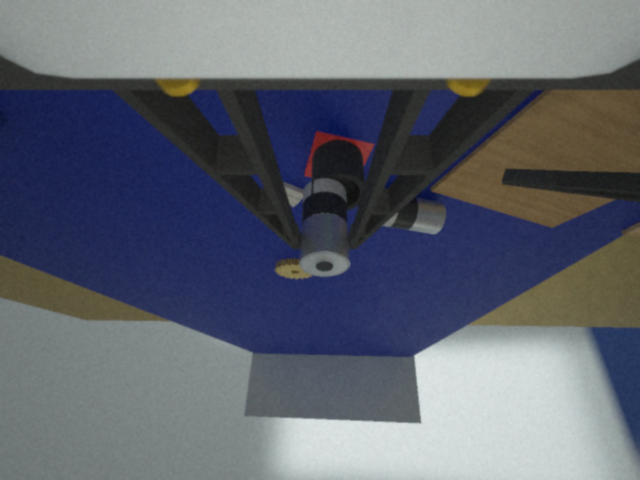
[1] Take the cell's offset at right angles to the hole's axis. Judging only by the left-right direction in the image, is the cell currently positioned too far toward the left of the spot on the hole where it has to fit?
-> Yes
